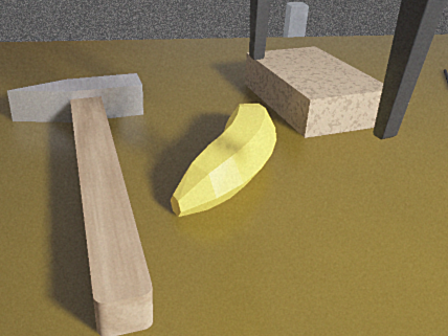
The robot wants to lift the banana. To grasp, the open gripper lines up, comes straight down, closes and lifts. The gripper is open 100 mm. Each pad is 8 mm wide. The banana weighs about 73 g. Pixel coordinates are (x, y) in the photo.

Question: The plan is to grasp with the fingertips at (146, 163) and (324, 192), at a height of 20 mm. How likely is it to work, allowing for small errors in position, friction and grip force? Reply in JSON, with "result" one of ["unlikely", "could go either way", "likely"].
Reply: {"result": "could go either way"}
